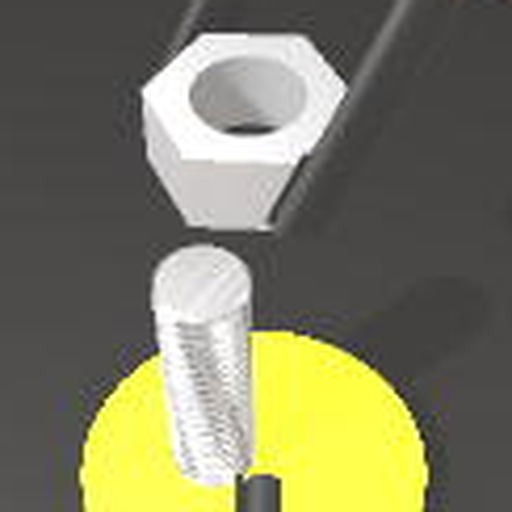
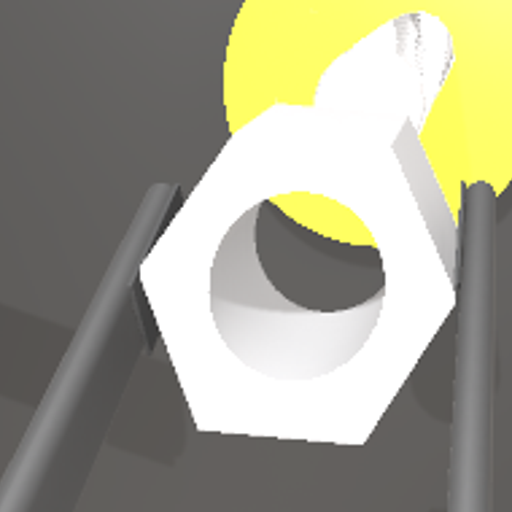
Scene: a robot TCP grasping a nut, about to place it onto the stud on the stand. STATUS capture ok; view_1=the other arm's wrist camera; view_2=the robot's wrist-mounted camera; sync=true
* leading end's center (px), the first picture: (249, 163)
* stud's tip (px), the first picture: (201, 281)
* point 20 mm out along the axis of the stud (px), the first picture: (197, 225)
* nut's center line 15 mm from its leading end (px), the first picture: (248, 113)
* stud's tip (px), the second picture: (369, 104)
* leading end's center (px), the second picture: (329, 231)
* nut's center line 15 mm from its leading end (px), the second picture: (306, 269)
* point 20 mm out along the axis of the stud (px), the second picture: (349, 127)
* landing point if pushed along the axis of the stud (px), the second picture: (366, 173)
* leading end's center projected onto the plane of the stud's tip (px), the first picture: (250, 258)
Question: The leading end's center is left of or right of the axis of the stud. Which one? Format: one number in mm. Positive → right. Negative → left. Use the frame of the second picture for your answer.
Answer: 0
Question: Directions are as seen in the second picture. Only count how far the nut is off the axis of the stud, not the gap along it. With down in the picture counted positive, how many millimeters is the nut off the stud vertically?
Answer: 13 mm
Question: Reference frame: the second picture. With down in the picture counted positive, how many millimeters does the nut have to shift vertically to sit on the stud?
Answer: -13 mm
